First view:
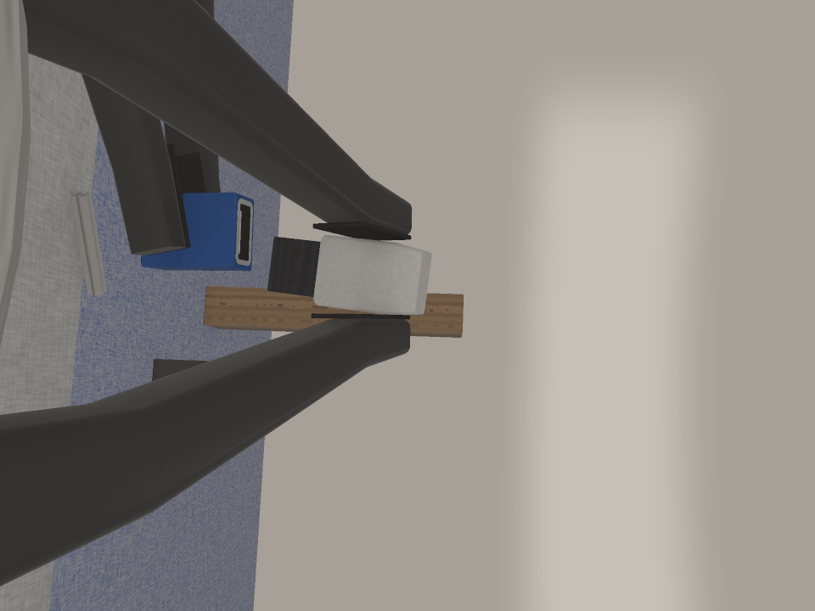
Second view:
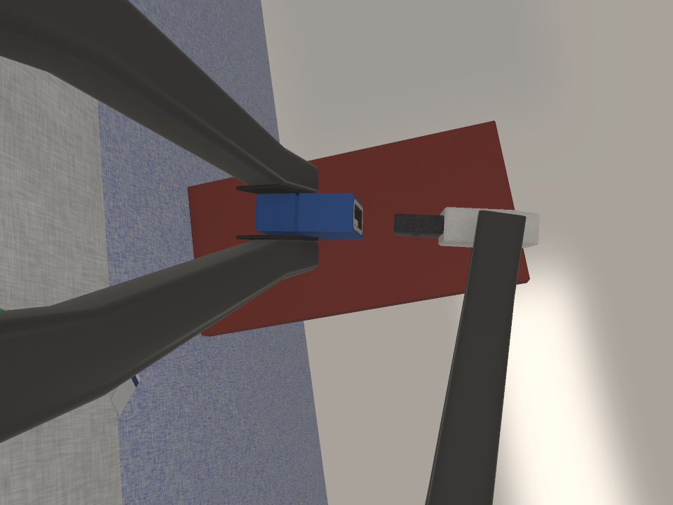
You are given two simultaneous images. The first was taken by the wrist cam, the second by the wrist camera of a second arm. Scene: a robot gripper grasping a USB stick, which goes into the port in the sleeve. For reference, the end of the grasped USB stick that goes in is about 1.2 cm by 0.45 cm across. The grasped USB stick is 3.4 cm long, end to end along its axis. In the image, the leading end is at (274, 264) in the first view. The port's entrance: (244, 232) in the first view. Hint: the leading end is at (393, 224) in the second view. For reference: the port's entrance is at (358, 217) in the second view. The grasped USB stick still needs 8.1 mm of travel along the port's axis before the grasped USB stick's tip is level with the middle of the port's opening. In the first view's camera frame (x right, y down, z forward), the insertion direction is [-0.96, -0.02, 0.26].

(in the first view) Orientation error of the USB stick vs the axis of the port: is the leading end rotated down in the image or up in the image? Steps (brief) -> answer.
Leading end at (274, 264)
30 mm back along its center line: (403, 280)
If it were straight, that would be at (405, 265)
The difference has a component of 15.1 px down in the image
At about 4.77 px/mm, that's 15.1 / 4.77 = 3.2 mm
Its back end leans asin(3.2 / 30) = 6° that way, so its leading end points up in the image
So: up
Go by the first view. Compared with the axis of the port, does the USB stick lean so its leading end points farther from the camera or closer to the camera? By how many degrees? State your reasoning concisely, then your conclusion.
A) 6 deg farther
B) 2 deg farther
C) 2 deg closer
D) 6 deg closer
If it were straight, the USB stick would be seen about 65° from end-on
It's seen about 63° from end-on
Its back end leans 65 - 63 = 2° closer to the camera, so its leading end points farther from the camera
So: B
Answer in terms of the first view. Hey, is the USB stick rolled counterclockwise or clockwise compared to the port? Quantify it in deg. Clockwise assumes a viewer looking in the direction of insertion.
counterclockwise, 1 deg
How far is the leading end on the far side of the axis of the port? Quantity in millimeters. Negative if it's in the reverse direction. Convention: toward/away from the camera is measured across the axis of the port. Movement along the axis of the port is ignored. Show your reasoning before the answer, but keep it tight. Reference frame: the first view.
The first view: leading end at (274, 264), port at (244, 232)
The second view: leading end at (393, 224), port at (358, 217)
Let g be the gap along the axis, d the offset away from the first view's camera, and s the offset downward in the first view
s ≈ 7.0 mm
In the first view it looks 6.4 mm out along the axis: 0.89 g + 0.46 d - 0.01 s = 6.4
In the second view it looks 1.8 mm across the axis (down is positive): -1.0 d + 0.03 s = 1.8
Solving: g = 8.1 mm, d = -1.6 mm
So: -1.6
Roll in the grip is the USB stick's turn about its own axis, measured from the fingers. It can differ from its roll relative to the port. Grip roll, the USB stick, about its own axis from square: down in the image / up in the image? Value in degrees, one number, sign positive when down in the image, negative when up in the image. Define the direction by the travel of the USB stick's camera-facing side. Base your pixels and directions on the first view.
0
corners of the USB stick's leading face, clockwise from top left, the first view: (273, 236), (282, 238), (276, 291), (266, 290)
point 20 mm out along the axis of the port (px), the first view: (327, 232)
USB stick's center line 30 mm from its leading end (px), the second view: (514, 230)
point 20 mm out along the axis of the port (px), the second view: (440, 217)
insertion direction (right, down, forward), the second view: [-0.98, -0.02, 0.19]
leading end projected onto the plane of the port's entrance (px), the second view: (362, 224)
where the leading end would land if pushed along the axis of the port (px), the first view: (241, 264)
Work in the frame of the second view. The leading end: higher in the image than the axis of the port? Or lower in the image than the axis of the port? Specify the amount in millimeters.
lower, 1.8 mm
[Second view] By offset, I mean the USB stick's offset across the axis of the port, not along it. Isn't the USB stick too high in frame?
No
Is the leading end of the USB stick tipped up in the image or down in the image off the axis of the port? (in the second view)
up
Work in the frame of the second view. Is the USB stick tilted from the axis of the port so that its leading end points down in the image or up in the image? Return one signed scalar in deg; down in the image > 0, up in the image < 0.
-2
